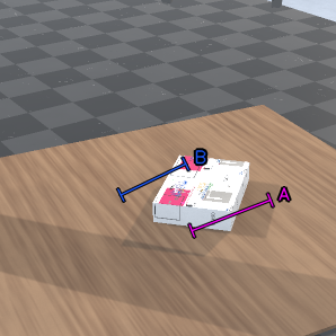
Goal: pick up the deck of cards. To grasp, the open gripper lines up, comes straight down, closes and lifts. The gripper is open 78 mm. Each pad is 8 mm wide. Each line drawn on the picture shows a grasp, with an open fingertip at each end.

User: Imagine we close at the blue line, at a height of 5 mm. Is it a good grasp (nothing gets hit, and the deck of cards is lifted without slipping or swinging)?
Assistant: No
